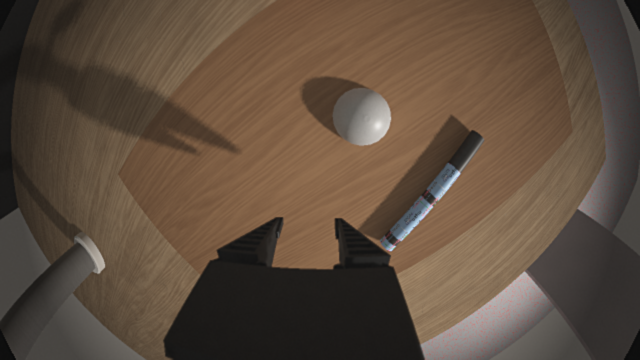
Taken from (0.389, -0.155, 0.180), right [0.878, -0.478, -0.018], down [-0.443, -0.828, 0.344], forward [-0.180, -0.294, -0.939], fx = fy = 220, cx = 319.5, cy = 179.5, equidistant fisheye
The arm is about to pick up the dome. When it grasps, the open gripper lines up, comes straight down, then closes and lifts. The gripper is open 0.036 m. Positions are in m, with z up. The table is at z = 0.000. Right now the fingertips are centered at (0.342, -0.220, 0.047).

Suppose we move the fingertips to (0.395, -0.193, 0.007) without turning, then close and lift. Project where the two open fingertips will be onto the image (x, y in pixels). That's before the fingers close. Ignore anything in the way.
(331, 141) and (375, 142)

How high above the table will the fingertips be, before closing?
0.007 m

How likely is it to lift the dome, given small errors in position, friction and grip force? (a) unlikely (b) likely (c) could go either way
a
